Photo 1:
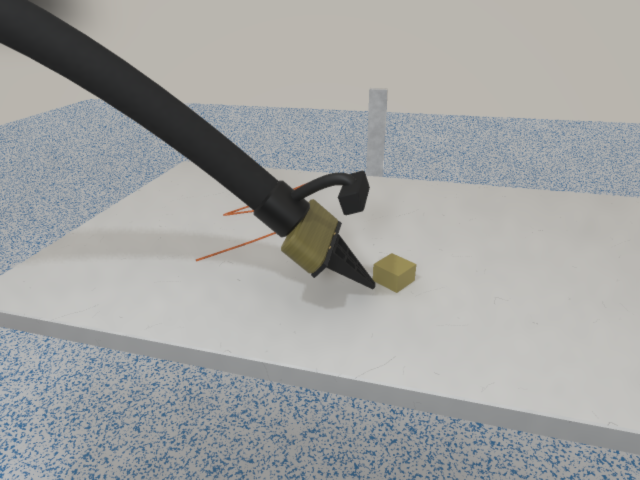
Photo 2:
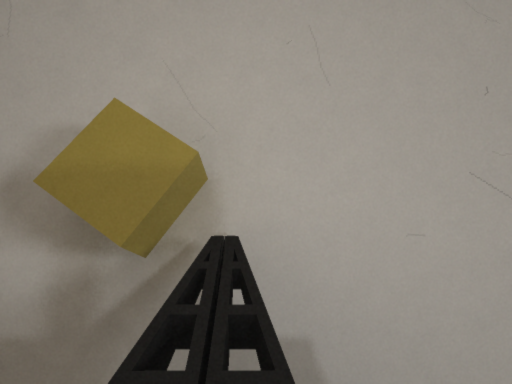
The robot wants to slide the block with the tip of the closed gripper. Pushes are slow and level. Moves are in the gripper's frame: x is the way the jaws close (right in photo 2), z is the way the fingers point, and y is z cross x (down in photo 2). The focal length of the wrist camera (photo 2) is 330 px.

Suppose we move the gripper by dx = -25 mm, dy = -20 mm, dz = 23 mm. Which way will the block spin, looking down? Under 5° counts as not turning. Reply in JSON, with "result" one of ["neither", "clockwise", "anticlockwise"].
{"result": "anticlockwise"}

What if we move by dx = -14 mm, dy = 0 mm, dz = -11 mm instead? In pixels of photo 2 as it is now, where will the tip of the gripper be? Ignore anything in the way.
[180, 261]
